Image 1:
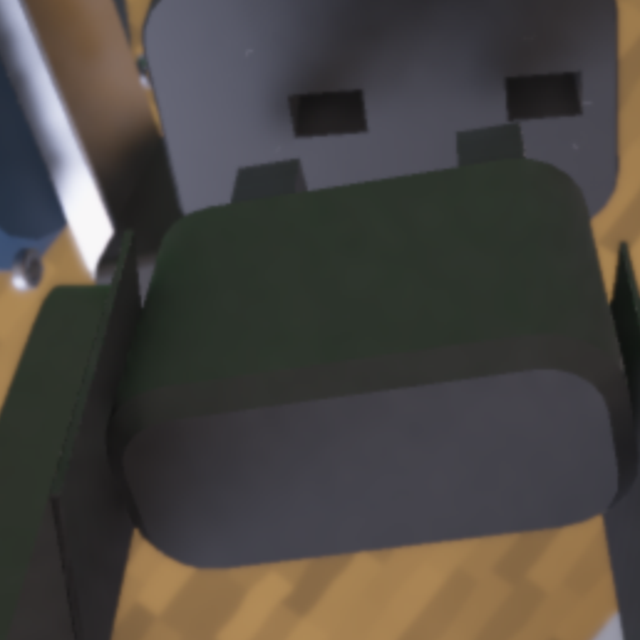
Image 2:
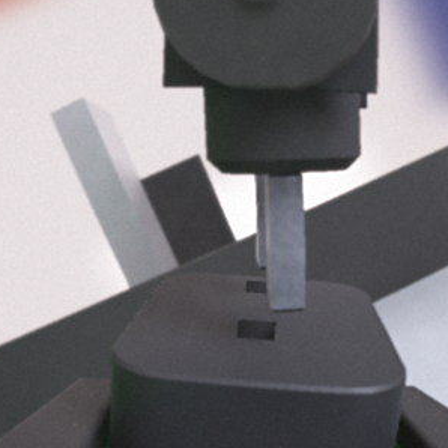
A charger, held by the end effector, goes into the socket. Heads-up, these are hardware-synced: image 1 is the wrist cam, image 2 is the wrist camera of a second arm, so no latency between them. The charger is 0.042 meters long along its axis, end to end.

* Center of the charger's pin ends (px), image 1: (381, 159)
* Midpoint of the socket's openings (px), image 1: (435, 105)
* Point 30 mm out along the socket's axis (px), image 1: (445, 311)
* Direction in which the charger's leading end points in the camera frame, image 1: [0.04, -0.46, 0.89]
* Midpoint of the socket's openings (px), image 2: (259, 305)
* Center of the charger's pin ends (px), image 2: (277, 282)
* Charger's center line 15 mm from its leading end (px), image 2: (274, 175)
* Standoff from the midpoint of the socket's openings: 5.3 mm
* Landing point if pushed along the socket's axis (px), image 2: (274, 318)
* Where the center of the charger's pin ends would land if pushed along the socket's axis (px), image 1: (381, 128)
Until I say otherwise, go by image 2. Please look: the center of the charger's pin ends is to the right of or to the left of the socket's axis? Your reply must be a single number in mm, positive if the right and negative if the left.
2.4
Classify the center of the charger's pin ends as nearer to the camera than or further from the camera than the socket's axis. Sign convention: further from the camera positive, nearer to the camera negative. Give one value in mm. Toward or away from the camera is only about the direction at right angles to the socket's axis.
-5.8
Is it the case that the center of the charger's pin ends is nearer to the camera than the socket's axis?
Yes
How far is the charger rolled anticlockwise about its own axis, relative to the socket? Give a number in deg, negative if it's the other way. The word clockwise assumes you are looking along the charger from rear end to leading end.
6
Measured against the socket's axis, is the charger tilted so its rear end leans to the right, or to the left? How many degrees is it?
5° left
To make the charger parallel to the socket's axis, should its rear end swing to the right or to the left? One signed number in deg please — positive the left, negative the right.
-5
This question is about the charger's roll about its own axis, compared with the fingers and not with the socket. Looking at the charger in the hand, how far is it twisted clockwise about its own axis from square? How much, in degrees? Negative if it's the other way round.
-13
